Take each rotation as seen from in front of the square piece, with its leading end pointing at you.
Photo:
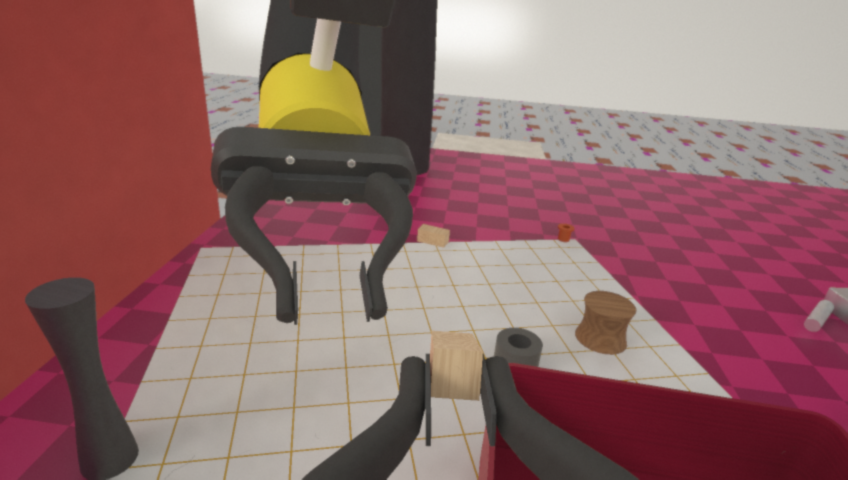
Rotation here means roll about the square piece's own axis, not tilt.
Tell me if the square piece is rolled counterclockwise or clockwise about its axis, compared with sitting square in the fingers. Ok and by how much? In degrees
Counterclockwise, 4.1°
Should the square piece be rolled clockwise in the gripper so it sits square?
Yes
